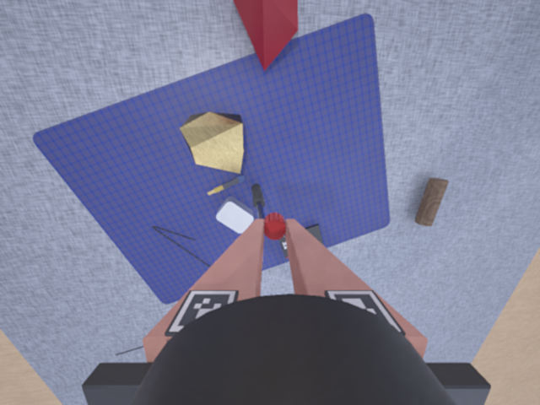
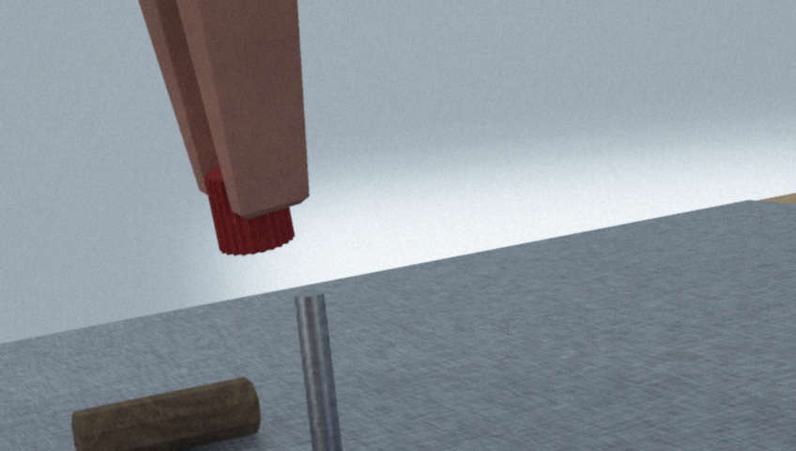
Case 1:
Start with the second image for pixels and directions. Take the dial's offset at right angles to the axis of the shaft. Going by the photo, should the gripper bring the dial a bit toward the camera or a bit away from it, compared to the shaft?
A bit toward the camera, 6.1 mm.
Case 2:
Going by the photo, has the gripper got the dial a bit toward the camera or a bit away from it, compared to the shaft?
A bit away from the camera, 6.1 mm.
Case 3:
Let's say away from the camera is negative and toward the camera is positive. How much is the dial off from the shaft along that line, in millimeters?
-6.1 mm
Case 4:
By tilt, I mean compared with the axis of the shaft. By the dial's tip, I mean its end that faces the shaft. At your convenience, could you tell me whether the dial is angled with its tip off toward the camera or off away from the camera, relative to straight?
Away
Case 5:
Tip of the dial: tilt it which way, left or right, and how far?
4° to the left
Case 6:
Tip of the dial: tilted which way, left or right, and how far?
4° to the right
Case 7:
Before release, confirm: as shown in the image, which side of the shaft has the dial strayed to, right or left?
Left
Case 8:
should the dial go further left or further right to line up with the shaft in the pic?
further right
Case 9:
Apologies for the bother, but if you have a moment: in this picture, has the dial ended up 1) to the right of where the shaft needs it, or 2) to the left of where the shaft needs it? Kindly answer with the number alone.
2
